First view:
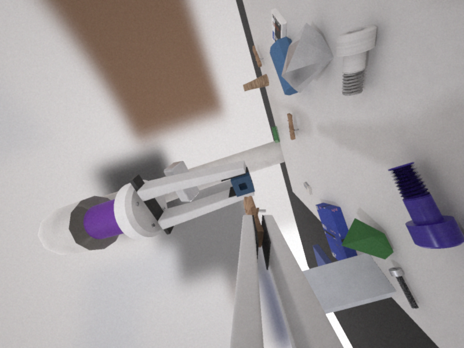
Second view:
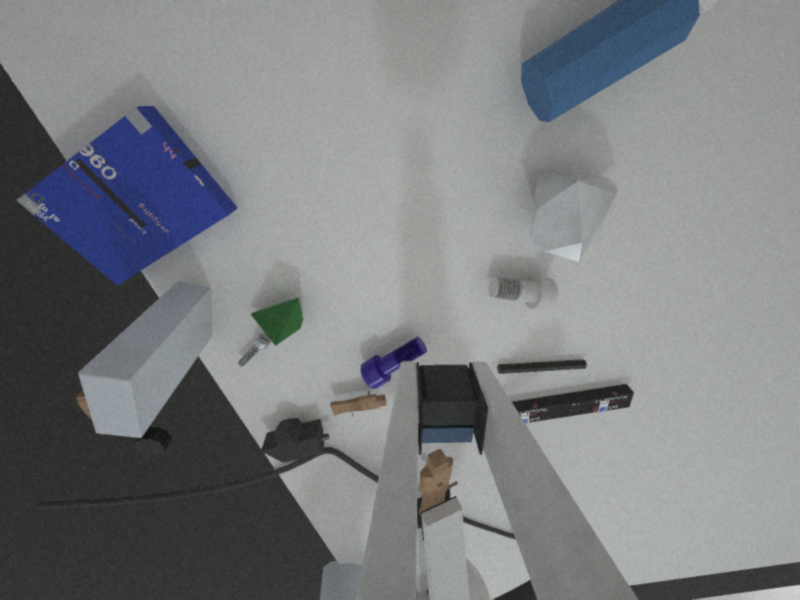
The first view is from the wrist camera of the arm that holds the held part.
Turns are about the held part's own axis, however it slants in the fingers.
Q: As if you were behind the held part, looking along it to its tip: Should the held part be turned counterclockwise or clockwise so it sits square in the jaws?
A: Counterclockwise
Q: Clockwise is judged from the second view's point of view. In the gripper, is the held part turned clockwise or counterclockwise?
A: Counterclockwise
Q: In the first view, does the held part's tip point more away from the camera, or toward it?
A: Away
